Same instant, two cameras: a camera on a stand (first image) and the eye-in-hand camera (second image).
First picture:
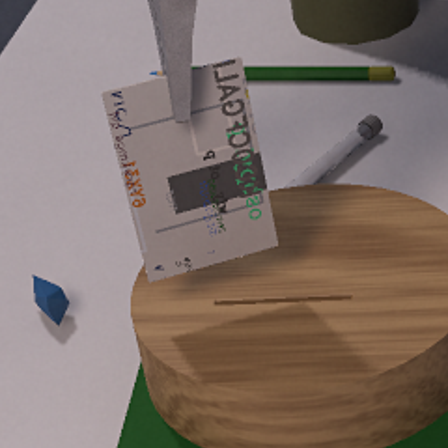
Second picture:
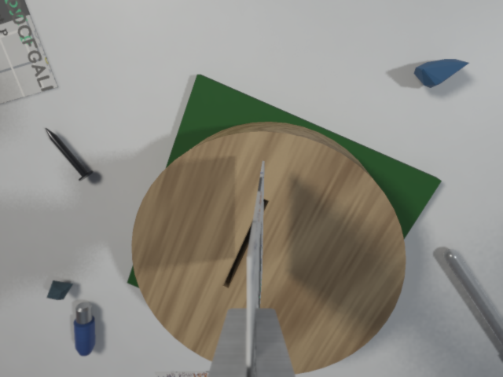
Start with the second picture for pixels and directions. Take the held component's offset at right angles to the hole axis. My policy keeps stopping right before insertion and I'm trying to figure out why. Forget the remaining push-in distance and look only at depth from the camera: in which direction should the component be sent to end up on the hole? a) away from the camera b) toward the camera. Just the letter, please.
a
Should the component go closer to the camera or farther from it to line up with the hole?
Farther
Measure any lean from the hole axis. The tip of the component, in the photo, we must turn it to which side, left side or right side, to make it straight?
right
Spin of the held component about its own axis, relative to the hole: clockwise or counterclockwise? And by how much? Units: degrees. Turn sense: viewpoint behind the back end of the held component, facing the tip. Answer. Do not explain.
counterclockwise, 22.1°
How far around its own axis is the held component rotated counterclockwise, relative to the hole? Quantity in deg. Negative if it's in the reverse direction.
+22.1
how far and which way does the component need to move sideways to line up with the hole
5.1 mm left
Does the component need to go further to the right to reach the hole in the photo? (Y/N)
N
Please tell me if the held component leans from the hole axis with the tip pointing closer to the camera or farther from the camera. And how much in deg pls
farther, 1.9°
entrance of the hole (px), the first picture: (283,299)
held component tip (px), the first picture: (214,263)
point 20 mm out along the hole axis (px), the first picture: (277,259)
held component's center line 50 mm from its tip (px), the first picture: (190,156)
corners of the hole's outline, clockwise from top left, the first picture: (215,300), (351,294), (351,298), (214,304)
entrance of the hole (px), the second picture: (244,246)
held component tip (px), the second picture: (262,219)
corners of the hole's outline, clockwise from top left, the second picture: (262,199), (268,201), (228,288), (223,286)
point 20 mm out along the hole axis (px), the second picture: (239,265)
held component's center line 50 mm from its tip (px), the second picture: (256,280)
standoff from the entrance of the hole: 18.8 mm
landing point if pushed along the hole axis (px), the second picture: (265,205)
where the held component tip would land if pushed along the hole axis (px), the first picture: (221,300)
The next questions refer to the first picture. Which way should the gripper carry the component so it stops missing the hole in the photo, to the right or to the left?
It should carry it to the right.
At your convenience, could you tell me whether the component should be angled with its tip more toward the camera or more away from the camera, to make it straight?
Away
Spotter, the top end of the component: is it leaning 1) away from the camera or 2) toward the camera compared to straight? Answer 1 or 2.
1
